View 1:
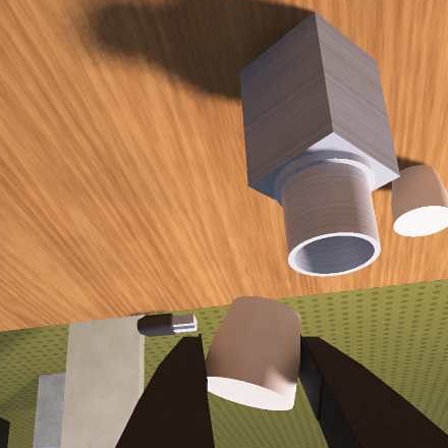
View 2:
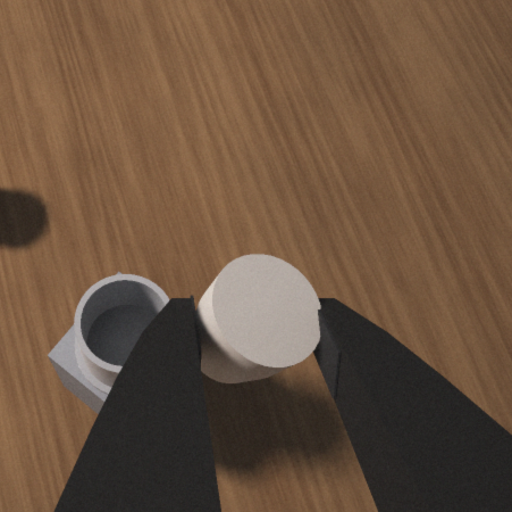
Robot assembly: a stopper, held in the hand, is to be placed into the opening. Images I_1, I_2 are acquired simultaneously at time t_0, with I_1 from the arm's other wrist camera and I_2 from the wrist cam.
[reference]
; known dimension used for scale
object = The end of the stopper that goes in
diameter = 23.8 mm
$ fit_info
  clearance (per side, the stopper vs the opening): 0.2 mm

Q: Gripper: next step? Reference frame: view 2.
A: Swing the stopper's rear end 16.6° left and 4.7° down in the image, pivoting on its leading end. Shift the stopper 24.5 mm left and 11.8 mm up in the image. Then slide it straight in.
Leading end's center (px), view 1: (265, 311)
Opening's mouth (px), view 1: (333, 255)
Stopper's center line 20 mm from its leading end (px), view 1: (248, 380)
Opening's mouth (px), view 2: (124, 322)
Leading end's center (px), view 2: (225, 343)
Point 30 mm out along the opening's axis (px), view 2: (121, 288)
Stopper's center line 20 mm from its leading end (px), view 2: (260, 315)
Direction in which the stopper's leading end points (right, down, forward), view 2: [-0.29, 0.43, 0.86]
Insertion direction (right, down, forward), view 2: [0.00, 0.37, 0.93]
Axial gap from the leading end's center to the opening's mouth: 23.9 mm
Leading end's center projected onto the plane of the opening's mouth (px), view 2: (216, 365)
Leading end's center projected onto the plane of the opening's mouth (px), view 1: (259, 236)
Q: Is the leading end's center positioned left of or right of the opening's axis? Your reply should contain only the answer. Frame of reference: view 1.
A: Left
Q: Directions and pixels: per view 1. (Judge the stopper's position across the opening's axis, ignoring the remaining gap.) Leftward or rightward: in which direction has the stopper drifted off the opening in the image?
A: Leftward
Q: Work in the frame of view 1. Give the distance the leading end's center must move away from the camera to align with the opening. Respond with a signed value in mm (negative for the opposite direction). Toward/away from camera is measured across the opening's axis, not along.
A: 17.5
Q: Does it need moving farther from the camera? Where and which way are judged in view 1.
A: Yes.
